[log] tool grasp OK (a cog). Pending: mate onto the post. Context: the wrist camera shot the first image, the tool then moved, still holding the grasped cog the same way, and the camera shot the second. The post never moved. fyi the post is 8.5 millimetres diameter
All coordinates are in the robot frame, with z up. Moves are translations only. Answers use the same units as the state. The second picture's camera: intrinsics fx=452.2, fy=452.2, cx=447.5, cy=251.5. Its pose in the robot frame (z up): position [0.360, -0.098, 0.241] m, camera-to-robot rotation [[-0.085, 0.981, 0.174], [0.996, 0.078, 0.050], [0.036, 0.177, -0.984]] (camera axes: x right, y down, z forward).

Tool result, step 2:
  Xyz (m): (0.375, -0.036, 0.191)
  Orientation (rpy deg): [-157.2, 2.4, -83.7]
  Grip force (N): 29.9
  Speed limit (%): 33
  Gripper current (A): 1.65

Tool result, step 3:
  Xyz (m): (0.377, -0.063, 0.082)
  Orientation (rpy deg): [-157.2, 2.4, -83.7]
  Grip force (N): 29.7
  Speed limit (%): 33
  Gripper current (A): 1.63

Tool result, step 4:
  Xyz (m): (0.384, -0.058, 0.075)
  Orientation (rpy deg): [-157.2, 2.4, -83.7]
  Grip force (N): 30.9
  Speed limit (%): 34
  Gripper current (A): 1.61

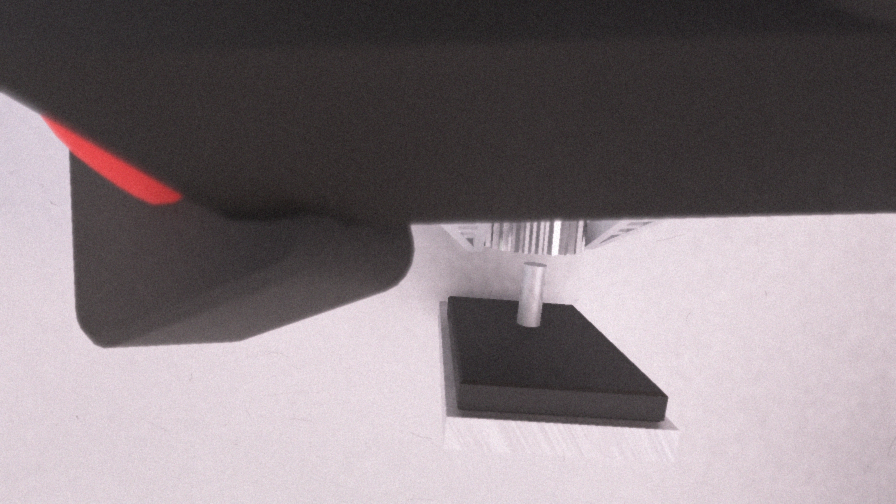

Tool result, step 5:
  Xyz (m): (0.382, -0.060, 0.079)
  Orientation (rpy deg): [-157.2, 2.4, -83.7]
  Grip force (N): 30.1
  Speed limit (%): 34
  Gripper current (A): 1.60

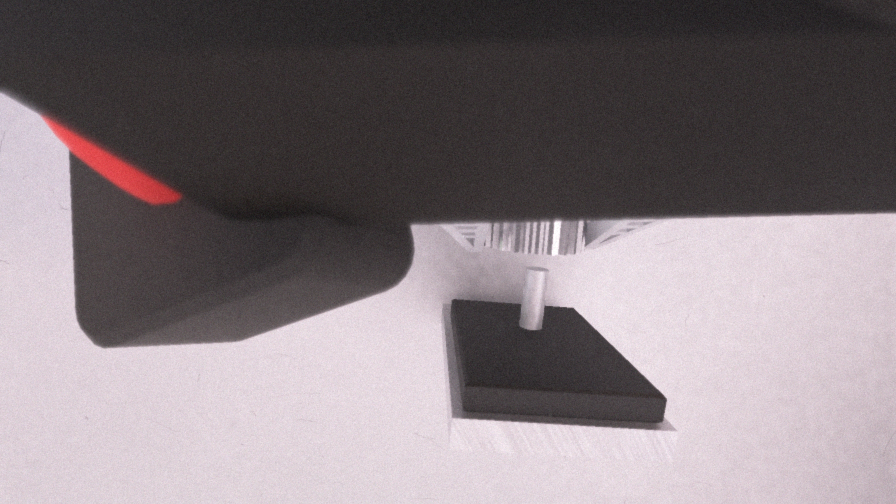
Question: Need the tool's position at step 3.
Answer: (0.377, -0.063, 0.082)
